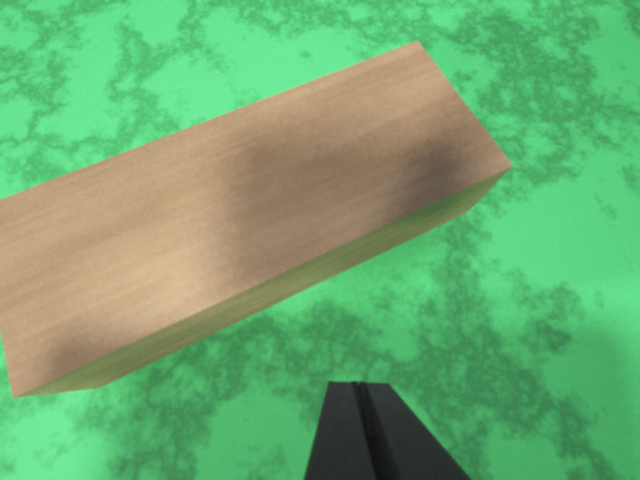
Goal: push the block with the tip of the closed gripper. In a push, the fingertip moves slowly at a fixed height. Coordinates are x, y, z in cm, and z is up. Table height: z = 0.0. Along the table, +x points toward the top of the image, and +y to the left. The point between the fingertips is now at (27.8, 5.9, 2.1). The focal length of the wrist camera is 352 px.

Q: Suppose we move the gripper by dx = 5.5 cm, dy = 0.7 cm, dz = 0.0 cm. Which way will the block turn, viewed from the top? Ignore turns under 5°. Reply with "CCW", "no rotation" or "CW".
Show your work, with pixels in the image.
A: The push goes from (357, 395) to (328, 197).
In the image, it goes mostly up.
The center of mass is at (261, 210). Projected to the push's height, it's at (259, 204).
The push's line passes right of the center of mass.
Pushing up, right of the center of mass, turns it counterclockwise.
Answer: CCW
